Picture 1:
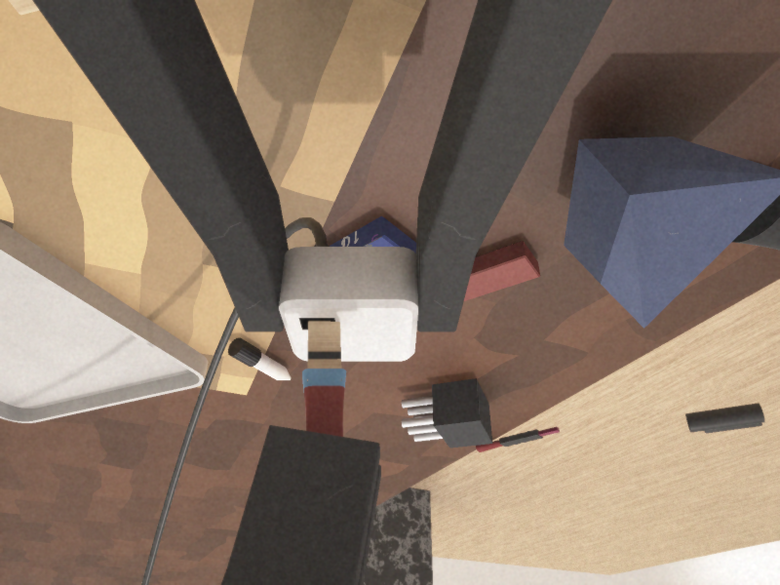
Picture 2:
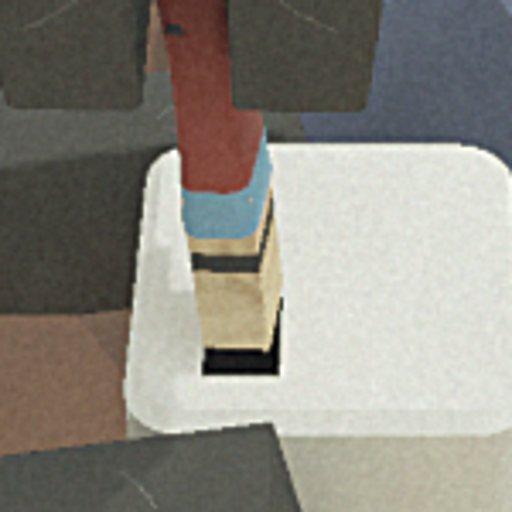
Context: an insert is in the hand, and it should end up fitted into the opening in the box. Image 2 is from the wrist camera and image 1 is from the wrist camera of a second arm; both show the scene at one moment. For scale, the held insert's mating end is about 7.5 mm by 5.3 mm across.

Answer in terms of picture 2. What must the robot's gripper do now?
Tilt the insert's tail end 5° right and 4° toward the camera, pivoting on its tip. Twist it 7° counterclockwise, as seen from its tail end. Shift the insert 1.4 mm toward the camera. Then push it straight in.

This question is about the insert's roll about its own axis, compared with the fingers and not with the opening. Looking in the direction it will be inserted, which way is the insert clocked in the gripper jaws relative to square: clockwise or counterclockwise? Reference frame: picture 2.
Clockwise

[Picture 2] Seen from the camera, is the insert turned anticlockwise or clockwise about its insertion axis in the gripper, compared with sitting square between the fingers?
Clockwise

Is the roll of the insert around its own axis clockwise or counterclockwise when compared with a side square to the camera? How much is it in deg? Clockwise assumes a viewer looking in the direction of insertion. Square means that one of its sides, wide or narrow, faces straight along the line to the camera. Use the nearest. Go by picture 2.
clockwise, 15°
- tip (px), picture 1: (323, 327)
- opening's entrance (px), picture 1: (318, 323)
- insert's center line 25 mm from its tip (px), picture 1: (324, 426)
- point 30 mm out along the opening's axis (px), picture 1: (309, 449)
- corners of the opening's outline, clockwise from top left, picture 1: (298, 317), (334, 317), (336, 329), (302, 329)
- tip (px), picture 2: (244, 316)
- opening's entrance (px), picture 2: (242, 336)
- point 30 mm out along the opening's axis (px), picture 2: (235, 53)
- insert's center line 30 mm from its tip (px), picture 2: (203, 14)
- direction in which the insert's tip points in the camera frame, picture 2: [0.06, 0.82, 0.56]
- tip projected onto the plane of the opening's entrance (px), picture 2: (244, 323)
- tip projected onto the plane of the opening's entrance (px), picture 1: (324, 324)
